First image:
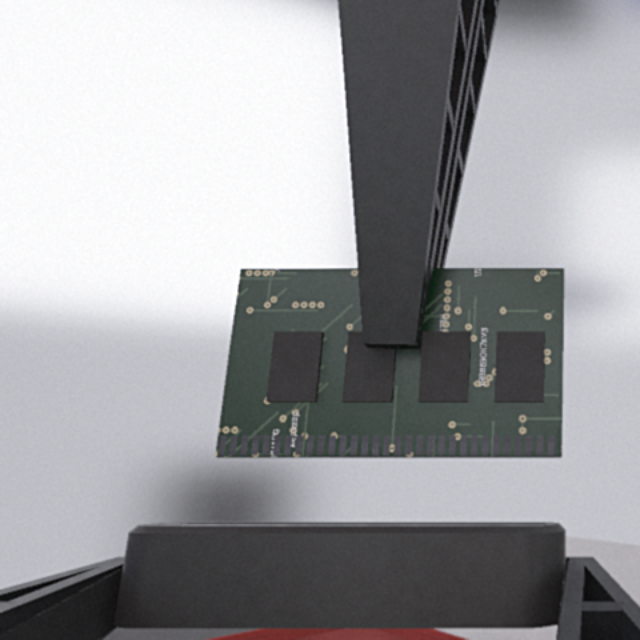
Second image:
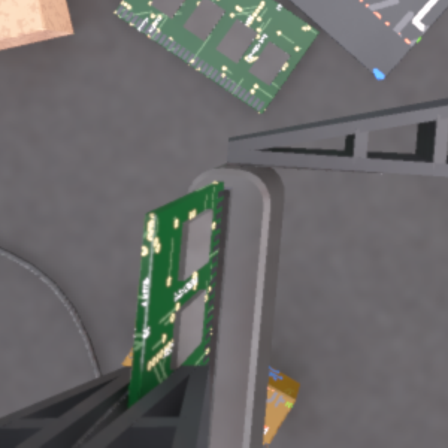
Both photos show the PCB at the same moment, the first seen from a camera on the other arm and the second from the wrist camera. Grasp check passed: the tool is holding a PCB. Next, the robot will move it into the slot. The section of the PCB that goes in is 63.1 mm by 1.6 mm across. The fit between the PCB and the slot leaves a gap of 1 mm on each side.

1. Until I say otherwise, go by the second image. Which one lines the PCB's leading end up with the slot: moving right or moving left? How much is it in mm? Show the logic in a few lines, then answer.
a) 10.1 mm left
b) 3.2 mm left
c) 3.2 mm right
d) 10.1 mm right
Leading end at (205, 350), slot at (206, 351)
Gap along the axis ≈ 11.6 mm
Pushed straight in, it lands at (222, 330)
Its miss has a component of 16.2 px right
Scale that way ≈ 4.99 px/mm
Offset = 16.2 / 4.99 = 3.2 mm
Final answer: b
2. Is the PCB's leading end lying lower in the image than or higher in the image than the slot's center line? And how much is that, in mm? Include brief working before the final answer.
Leading end at (205, 350), slot at (206, 351)
Gap along the axis ≈ 11.6 mm
Pushed straight in, it lands at (222, 330)
Its miss has a component of 20.8 px up in the image
Scale that way ≈ 4.99 px/mm
Offset = 20.8 / 4.99 = 4.2 mm
Final answer: higher, 4.2 mm
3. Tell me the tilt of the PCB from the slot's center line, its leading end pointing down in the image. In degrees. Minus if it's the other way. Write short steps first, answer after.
Leading end at (205, 350)
10 mm back along its center line: (188, 370)
If it were straight, that would be at (188, 370)
The difference has a component of 0.0 px up in the image
At about 5.77 px/mm, that's 0.0 / 5.77 = 0.0 mm
Its back end leans asin(0.0 / 10) = 0° that way
Final answer: 0
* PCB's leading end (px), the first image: (389, 457)
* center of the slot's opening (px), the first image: (365, 523)
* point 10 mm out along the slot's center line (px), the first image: (369, 467)
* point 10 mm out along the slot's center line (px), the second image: (190, 369)
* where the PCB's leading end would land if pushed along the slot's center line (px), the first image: (384, 524)
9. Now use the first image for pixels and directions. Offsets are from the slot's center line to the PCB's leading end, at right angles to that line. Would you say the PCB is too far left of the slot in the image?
No
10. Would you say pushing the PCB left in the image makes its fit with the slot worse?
No
